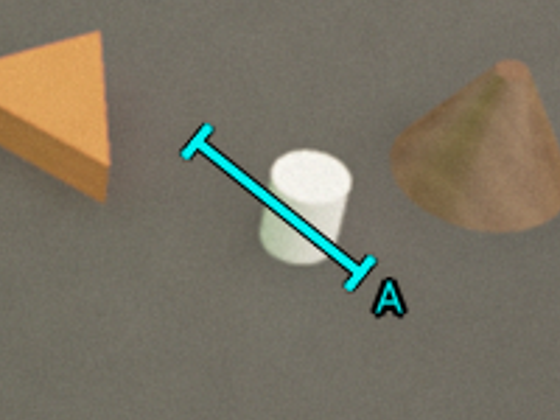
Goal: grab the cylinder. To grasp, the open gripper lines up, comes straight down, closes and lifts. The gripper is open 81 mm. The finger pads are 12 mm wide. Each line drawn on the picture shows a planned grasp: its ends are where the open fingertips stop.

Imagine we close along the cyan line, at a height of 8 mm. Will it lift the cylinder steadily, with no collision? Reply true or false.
true
